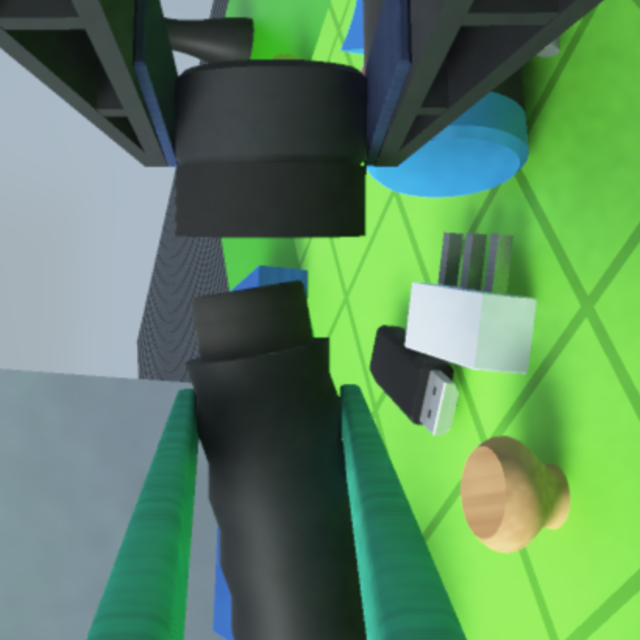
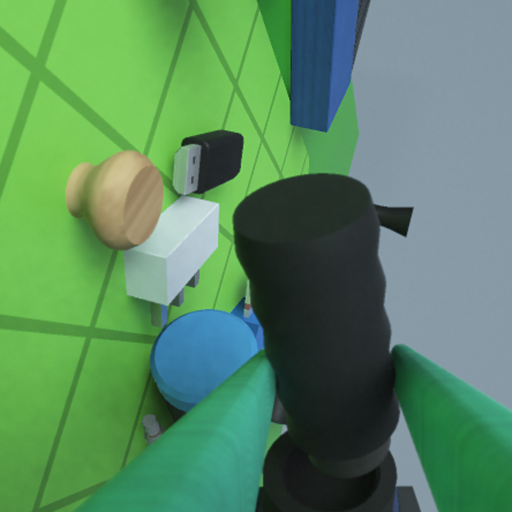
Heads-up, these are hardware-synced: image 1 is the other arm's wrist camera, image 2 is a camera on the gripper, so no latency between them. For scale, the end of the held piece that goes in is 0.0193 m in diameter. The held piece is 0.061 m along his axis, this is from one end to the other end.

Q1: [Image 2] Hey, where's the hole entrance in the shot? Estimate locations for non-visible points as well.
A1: (329, 468)
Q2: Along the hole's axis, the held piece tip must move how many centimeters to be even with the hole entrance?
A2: 0.90 cm
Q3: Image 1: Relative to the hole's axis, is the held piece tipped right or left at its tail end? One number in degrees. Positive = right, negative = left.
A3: +10.1
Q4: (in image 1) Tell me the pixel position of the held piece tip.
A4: (246, 289)
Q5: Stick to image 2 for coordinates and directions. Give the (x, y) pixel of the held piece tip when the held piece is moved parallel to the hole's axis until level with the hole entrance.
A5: (346, 469)
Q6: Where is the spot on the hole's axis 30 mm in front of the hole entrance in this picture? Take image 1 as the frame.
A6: (269, 412)
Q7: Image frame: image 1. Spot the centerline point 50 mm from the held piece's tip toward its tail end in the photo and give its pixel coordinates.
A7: (298, 583)
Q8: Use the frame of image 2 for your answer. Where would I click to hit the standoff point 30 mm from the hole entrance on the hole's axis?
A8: (334, 371)
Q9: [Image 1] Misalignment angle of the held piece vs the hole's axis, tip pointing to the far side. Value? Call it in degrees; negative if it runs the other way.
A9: +3.8
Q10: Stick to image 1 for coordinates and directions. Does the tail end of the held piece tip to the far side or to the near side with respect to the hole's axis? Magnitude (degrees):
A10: Near side, 3.8 deg
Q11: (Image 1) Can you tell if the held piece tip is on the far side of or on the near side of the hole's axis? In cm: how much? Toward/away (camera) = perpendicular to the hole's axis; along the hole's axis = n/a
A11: Near side, 0.02 cm
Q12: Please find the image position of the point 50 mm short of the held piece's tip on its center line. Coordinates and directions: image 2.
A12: (312, 261)
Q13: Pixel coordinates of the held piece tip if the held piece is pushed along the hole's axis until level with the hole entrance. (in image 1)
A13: (246, 235)
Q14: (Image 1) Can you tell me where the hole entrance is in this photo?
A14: (270, 235)
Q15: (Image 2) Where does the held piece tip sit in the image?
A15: (348, 442)
